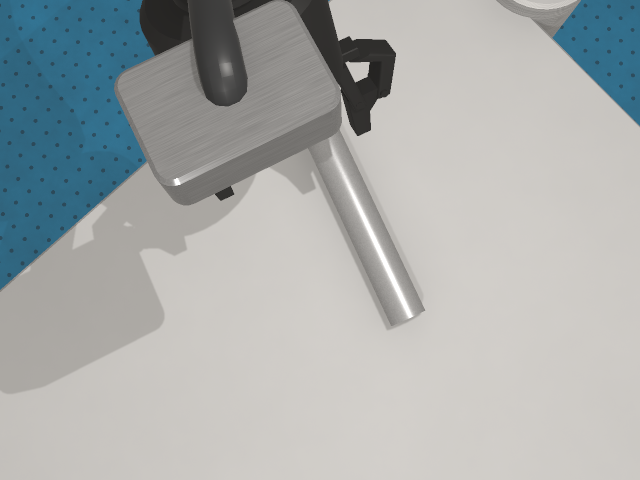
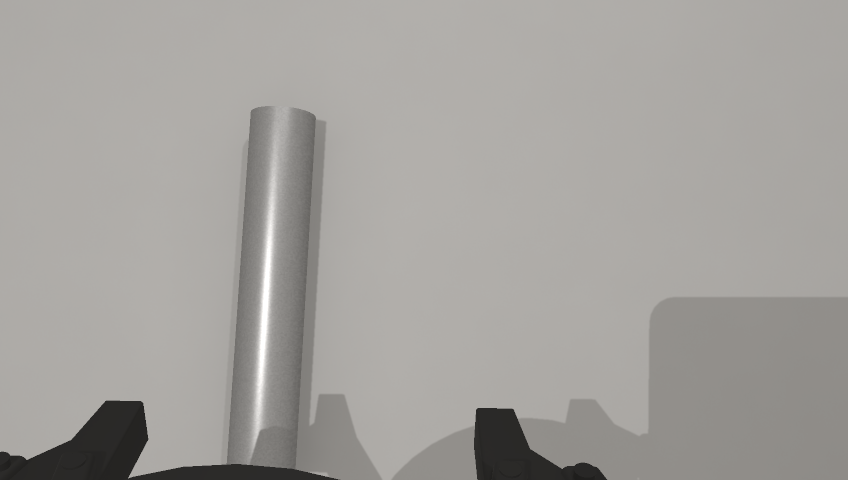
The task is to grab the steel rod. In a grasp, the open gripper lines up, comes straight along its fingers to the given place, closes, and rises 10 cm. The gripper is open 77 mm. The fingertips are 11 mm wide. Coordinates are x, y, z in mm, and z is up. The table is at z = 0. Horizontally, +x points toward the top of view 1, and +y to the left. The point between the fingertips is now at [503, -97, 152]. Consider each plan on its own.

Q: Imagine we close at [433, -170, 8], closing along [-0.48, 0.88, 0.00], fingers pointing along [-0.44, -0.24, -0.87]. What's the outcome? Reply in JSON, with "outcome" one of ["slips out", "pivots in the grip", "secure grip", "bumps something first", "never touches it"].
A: {"outcome": "pivots in the grip"}

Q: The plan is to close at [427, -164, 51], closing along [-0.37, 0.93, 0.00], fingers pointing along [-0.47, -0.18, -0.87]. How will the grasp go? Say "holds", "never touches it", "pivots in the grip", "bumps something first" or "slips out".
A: never touches it

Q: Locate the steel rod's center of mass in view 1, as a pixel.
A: [363, 222]

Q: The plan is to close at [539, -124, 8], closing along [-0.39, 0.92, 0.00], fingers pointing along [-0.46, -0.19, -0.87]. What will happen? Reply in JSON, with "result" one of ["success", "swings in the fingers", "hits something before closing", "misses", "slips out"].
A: {"result": "swings in the fingers"}

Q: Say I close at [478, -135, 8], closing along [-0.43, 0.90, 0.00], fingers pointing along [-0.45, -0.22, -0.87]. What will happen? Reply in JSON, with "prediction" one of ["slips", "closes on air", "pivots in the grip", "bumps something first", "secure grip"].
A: {"prediction": "secure grip"}

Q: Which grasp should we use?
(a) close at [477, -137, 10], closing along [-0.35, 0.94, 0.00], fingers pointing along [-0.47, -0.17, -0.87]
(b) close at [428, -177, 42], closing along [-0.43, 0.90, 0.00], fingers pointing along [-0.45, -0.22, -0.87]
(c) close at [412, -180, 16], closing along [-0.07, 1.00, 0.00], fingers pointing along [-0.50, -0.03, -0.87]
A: (a)

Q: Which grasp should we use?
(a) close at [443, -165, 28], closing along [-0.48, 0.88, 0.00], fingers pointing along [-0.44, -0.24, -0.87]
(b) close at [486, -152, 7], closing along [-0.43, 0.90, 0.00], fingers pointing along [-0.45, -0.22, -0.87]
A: (b)

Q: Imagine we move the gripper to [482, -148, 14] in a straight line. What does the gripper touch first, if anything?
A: Nothing

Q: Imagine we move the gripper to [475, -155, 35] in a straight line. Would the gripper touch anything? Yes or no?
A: No

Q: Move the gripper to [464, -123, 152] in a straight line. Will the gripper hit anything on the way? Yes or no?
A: No
